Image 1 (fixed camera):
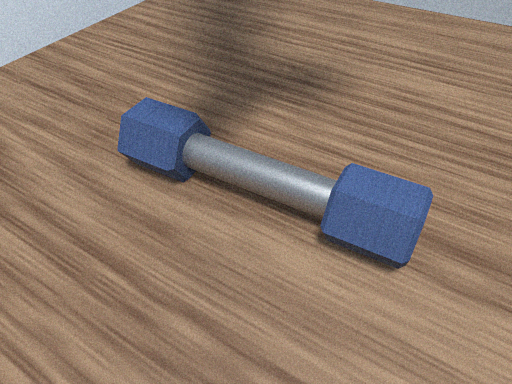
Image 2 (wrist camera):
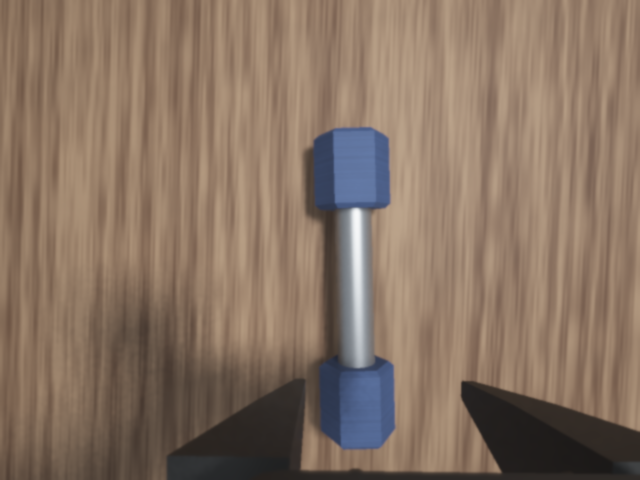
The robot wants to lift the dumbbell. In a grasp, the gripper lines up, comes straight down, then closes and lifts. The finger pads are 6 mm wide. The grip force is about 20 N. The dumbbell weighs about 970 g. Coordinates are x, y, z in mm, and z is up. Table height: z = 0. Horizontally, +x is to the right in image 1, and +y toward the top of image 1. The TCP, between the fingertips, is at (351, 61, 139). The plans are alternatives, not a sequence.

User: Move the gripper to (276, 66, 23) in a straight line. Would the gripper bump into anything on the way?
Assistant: Yes

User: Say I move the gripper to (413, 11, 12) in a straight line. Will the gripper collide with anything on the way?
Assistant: Yes.

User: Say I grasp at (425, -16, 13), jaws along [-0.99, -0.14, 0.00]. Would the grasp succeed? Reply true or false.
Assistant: false

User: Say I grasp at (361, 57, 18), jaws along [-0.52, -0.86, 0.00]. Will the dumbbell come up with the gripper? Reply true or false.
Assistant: true

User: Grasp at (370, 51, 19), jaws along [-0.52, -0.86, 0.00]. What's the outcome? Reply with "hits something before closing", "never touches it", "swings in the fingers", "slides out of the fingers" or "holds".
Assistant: holds

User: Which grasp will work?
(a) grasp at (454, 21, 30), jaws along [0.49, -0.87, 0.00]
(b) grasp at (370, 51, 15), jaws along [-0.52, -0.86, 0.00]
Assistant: (b)

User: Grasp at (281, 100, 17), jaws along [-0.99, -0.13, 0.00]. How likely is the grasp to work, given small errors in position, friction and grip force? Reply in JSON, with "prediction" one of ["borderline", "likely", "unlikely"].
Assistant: {"prediction": "unlikely"}

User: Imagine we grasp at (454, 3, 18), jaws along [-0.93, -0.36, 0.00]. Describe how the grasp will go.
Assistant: A finger hits the dumbbell on the way in.

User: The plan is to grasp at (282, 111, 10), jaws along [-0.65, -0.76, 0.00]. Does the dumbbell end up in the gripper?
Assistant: No.

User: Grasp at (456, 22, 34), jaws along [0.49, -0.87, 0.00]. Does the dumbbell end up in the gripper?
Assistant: No
